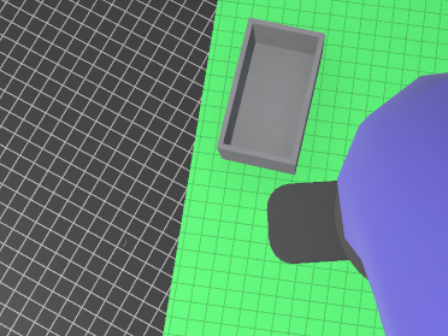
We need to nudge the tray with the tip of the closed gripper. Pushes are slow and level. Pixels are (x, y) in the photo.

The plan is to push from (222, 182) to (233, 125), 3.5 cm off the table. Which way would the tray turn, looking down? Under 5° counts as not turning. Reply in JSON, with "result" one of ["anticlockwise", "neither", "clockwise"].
{"result": "clockwise"}

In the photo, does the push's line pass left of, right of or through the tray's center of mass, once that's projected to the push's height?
Left of it

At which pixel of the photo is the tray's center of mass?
(272, 99)
